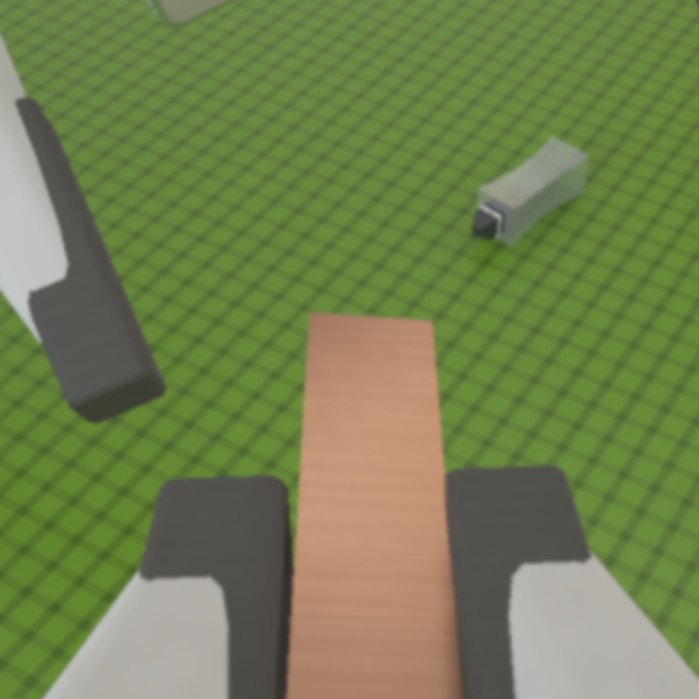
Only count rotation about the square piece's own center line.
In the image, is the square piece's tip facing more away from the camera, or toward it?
away
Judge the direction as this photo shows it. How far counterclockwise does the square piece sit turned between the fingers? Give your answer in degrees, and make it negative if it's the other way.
-6
